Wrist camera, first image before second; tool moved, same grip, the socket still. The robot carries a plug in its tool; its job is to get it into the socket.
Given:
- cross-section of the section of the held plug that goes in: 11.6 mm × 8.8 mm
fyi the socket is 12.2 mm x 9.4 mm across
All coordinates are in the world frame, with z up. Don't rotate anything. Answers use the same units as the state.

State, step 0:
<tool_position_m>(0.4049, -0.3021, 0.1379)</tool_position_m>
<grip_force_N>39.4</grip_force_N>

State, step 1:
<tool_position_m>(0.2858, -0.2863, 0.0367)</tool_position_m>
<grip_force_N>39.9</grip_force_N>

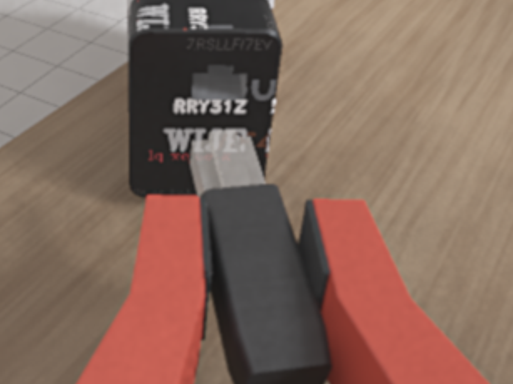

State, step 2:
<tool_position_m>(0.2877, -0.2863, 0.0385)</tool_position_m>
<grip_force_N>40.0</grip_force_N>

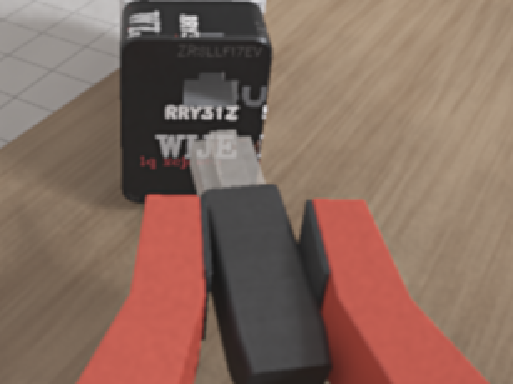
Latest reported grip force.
40.0 N
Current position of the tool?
(0.2877, -0.2863, 0.0385)
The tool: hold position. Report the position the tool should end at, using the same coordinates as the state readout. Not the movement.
(0.2877, -0.2863, 0.0385)
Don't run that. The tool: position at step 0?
(0.4049, -0.3021, 0.1379)
